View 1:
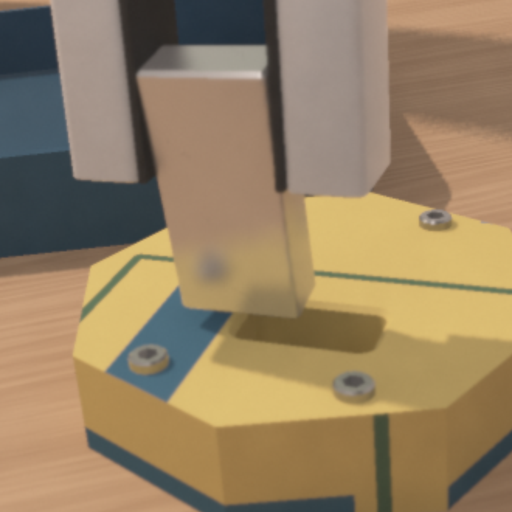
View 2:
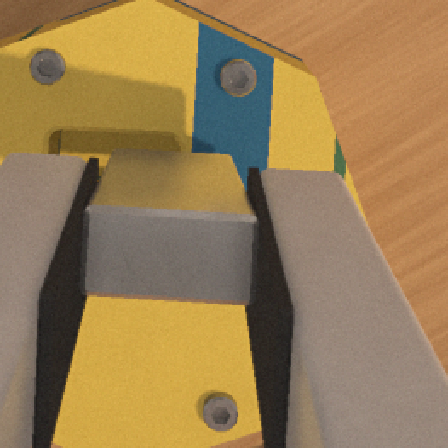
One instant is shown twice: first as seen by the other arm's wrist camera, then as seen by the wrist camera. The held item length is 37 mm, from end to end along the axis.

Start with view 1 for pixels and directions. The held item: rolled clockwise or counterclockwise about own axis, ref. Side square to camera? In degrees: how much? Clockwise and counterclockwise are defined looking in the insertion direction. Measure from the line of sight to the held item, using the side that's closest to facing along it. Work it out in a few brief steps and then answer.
Across its tip, its midline runs from [196, 291] to [304, 302]
Square to the camera, that would run from [192, 306] to [306, 288]
So it's rolled about 25° clockwise
Answer: Clockwise, 25°
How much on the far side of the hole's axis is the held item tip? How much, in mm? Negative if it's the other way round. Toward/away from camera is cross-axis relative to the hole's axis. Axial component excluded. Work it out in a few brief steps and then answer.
View 1: tip at [249, 297], hole at [310, 323]
View 2: tip at [170, 181], hole at [112, 170]
Let g be the gap along the axis, d the offset away from view 1's camera, and s the offset to the right in view 1
s ≈ -8.3 mm
In view 1 it looks 4.2 mm out along the axis: 0.87 g + 0.5 d + 0.02 s = 4.2
In view 2 it looks -0.8 mm out along the axis: 0.32 g + 0.79 d + 0.53 s = -0.8
Solving: g = 3.1 mm, d = 3.3 mm
Answer: 3.3
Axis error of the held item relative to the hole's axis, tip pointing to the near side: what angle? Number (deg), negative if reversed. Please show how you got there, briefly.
If it were straight, the held item would be seen about 62° from end-on
It's seen about 55° from end-on
Its tail end leans 62 - 55 = 7° to the near side, so its tip points to the far side
Answer: -7
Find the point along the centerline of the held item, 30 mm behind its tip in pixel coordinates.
[218, 109]
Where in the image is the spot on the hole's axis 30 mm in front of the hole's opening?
[296, 122]
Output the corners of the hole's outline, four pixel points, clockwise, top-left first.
[257, 297], [389, 311], [370, 351], [230, 334]
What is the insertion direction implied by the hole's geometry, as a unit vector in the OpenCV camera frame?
[0.11, 0.91, 0.39]
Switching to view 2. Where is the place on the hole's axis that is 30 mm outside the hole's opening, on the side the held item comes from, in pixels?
[87, 256]
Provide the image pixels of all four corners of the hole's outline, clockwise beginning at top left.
[48, 130], [180, 138], [176, 211], [44, 203]
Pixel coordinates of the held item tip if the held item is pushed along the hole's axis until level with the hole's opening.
[171, 174]
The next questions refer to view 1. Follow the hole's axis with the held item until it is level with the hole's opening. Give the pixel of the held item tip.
[251, 316]
